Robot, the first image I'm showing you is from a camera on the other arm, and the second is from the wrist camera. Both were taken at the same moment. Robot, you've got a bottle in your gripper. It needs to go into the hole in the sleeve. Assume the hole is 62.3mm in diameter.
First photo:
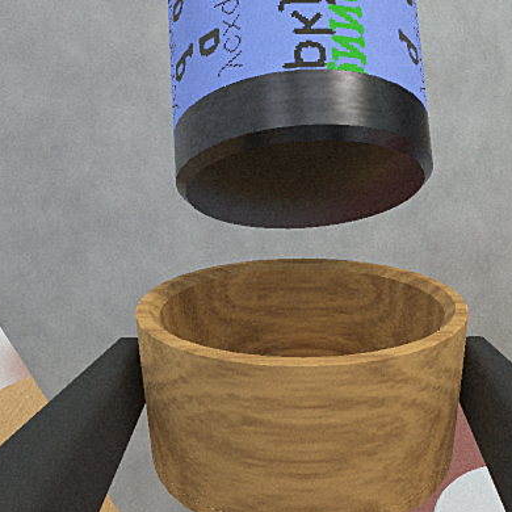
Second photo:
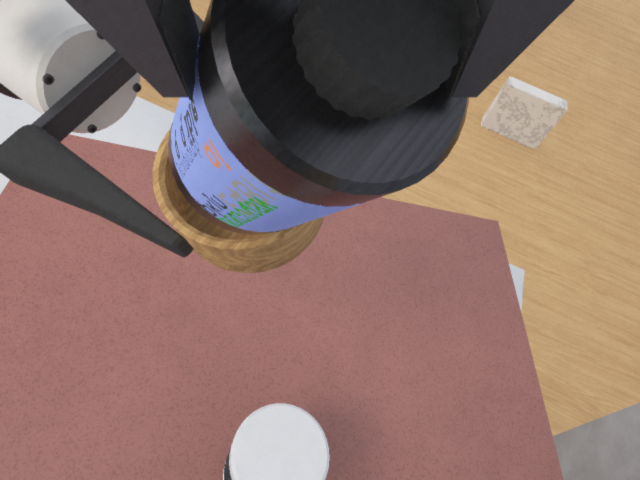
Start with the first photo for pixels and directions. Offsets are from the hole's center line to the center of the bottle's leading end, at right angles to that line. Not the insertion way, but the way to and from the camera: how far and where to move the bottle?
10.8 mm closer to the camera
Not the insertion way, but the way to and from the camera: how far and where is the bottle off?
10.8 mm too far from the camera
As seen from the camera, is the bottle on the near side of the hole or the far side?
far
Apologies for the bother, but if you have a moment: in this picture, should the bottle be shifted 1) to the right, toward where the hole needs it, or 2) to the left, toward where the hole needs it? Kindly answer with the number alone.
2
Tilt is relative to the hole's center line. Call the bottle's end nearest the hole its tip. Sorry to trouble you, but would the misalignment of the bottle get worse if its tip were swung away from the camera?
No
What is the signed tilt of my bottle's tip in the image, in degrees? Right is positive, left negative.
4.1°
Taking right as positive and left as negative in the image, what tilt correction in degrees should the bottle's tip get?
-4.1°
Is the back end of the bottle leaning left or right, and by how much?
Left, 4.1°
